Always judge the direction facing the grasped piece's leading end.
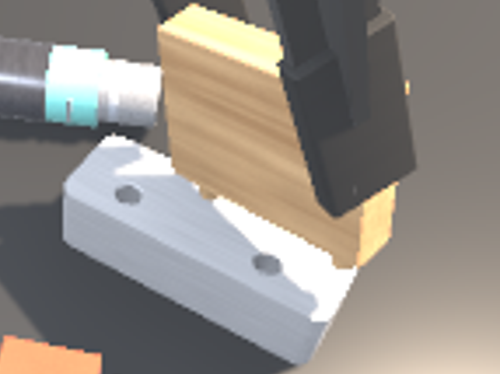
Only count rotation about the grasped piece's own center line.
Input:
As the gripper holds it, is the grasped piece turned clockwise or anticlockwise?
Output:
clockwise
